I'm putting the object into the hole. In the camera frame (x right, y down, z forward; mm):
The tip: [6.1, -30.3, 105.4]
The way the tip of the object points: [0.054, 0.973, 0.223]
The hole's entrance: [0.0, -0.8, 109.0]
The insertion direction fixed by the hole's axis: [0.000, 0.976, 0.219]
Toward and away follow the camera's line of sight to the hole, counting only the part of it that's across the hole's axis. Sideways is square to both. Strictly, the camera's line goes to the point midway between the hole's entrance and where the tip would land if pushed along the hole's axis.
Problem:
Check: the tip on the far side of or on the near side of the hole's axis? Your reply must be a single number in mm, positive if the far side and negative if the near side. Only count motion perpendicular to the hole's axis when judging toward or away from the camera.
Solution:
3.2

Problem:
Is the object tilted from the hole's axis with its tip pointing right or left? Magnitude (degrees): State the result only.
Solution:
3° right

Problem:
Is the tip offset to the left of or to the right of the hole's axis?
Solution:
right
